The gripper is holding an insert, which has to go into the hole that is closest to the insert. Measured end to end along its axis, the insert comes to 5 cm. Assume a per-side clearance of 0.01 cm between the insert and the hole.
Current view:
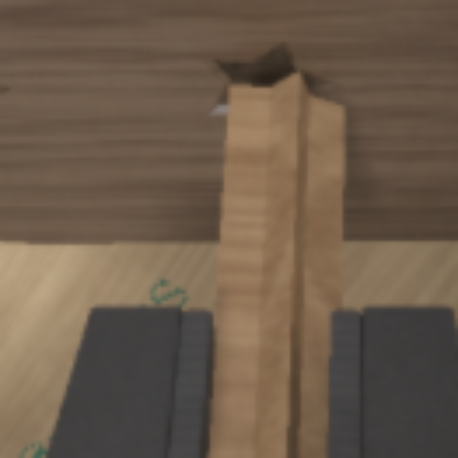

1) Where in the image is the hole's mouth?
(267, 86)

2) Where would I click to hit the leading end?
(282, 107)

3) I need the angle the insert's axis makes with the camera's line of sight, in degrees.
53.4

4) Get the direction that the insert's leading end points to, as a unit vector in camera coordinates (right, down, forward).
[0.00, -0.79, 0.61]

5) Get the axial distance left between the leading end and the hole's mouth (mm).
1.9

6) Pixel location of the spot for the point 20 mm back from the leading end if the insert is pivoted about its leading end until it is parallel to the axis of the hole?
(274, 296)

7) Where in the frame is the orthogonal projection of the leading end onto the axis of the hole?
(266, 103)

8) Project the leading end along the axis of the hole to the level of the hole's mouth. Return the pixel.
(283, 90)

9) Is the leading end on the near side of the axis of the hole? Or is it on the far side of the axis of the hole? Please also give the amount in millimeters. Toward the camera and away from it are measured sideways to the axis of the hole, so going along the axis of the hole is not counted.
0.5 mm to the far side

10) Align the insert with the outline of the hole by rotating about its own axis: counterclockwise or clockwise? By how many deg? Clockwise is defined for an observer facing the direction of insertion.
0.8 deg counterclockwise

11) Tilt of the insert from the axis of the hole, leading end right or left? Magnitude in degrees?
0.0 deg

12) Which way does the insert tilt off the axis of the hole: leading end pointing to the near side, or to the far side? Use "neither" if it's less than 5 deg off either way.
neither
